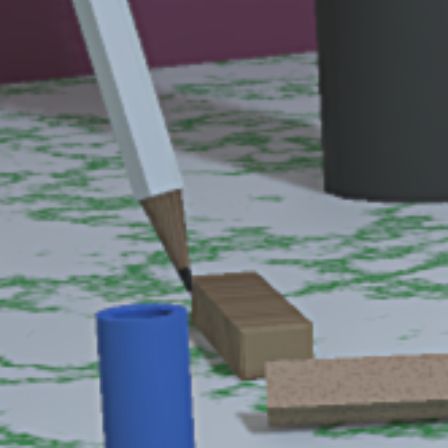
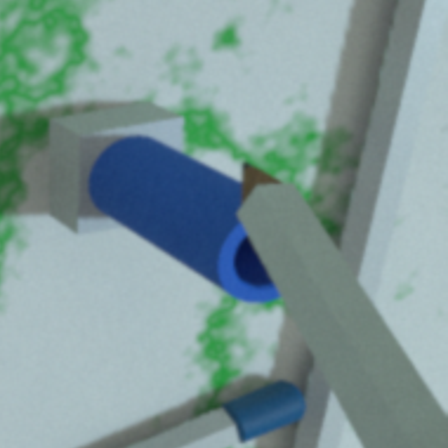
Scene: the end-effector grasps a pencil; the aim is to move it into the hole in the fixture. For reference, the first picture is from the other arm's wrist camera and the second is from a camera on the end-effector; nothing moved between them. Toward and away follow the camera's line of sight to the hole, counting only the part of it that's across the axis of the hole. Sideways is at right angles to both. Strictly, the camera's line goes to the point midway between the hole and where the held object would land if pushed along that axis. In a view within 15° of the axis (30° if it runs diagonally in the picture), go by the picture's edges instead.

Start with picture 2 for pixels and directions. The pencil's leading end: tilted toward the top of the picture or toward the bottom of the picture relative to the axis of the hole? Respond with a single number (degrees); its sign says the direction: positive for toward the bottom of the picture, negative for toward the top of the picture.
-13
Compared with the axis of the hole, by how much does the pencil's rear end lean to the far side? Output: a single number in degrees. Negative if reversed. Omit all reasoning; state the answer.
-12
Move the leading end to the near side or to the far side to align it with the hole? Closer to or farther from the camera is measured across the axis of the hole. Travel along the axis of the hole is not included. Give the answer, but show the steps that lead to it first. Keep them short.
Picture 2: leading end at (244, 164), hole at (268, 255)
Picture 1: leading end at (190, 292), hole at (141, 312)
Let g be the gap along the axis, d the offset away from picture 2's camera, and s the offset downward in picture 2
s ≈ -7.9 mm
In picture 2 it looks -8.3 mm out along the axis: 0.59 g + 0.81 d + 0.03 s = -8.3
In picture 1 it looks 2.4 mm out along the axis: 0.98 g - 0.2 d - 0.02 s = 2.4
Solving: g = 0.2 mm, d = -10.1 mm
Final answer: Far side
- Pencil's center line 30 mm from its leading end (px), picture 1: (127, 88)
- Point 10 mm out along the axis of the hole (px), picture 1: (136, 240)
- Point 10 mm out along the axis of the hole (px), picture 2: (314, 282)
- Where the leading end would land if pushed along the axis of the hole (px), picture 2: (243, 164)
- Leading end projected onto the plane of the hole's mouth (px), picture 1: (190, 294)
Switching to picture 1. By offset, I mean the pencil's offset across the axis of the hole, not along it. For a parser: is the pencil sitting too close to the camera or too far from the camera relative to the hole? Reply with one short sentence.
It is too far from the camera.
